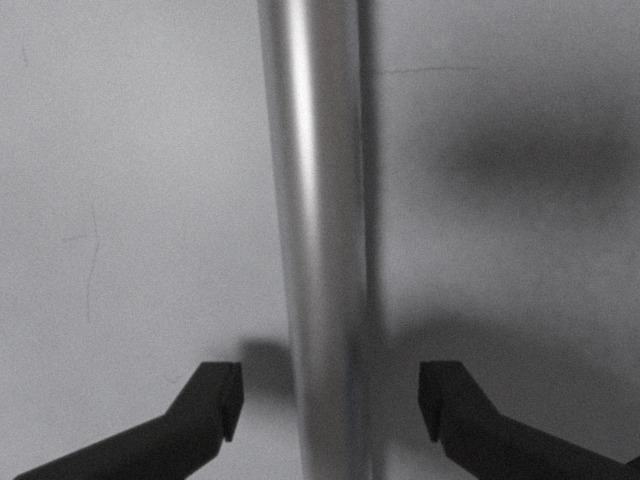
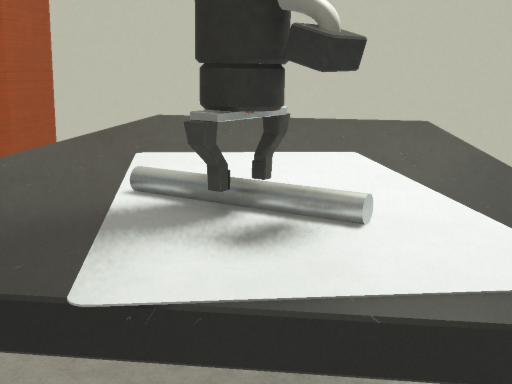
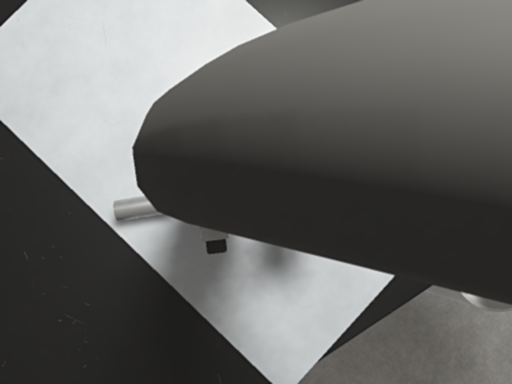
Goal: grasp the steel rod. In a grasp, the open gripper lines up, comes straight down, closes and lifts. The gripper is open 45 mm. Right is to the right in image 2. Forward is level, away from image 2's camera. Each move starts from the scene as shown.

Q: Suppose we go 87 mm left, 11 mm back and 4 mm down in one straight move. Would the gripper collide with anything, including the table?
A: Yes.

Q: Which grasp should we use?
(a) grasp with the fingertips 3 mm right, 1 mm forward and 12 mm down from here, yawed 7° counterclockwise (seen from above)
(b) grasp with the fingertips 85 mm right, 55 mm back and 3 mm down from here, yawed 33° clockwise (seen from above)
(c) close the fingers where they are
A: (a)

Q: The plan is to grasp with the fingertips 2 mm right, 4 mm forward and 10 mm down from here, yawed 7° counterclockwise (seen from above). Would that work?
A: Yes.
